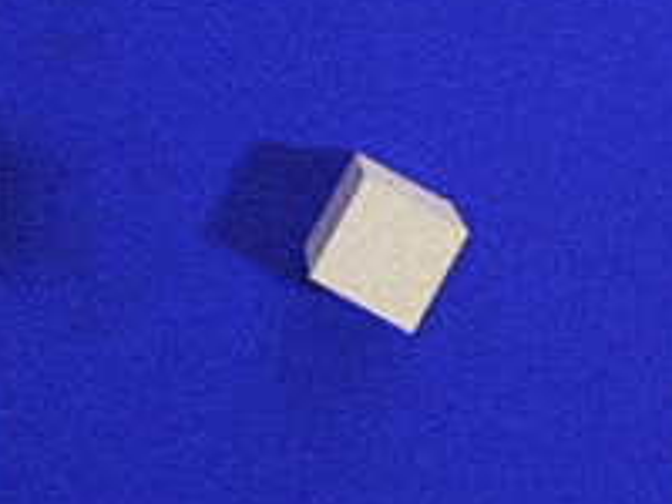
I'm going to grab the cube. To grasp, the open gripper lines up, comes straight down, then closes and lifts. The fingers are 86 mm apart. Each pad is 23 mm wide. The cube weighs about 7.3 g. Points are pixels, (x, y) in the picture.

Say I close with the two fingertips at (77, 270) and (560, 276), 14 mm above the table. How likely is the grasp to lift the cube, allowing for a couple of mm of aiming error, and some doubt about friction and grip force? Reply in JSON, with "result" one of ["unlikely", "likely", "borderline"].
{"result": "likely"}
